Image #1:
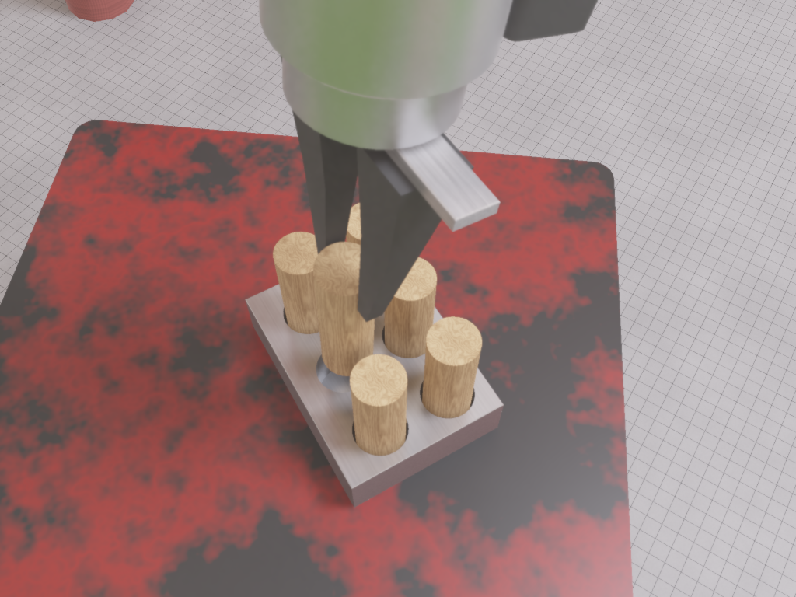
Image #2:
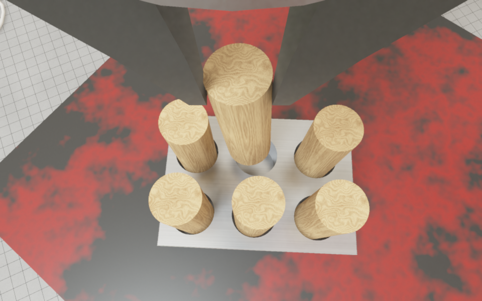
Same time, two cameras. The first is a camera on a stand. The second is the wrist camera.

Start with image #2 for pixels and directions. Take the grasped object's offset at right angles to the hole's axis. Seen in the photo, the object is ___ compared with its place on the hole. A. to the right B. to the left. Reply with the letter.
B
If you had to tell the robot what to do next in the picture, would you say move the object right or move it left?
I'd say move it right.
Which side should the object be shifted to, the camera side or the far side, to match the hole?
The far side, 1.6 mm.
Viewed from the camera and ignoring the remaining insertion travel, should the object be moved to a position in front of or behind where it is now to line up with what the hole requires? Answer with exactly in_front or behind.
behind
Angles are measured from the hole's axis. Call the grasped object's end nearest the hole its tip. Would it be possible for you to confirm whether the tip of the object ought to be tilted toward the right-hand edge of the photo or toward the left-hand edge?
It ought to be tilted toward the left-hand edge.
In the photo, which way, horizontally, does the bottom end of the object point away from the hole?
Right
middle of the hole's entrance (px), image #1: (343, 367)
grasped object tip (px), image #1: (347, 352)
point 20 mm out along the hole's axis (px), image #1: (341, 350)
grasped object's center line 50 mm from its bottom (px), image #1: (346, 307)
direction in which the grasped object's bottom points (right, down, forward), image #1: [-0.05, 0.47, 0.88]
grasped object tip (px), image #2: (249, 144)
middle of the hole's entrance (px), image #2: (256, 154)
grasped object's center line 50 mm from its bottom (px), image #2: (243, 112)
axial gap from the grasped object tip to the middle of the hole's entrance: 25.5 mm
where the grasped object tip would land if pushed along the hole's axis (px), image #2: (248, 156)
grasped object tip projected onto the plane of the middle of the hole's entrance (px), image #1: (349, 374)
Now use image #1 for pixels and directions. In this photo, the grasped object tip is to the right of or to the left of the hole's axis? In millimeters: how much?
right, 3.1 mm
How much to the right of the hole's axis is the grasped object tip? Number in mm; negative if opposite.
3.1
